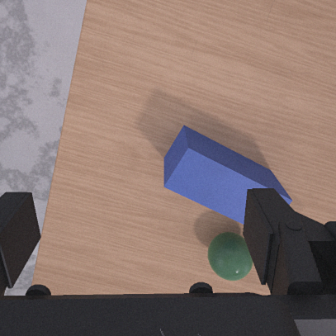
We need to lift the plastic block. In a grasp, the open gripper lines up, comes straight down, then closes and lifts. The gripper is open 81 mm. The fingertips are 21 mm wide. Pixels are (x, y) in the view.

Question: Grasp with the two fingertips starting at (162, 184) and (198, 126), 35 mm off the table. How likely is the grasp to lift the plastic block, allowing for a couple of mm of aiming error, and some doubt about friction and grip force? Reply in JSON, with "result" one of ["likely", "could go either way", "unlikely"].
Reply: {"result": "likely"}
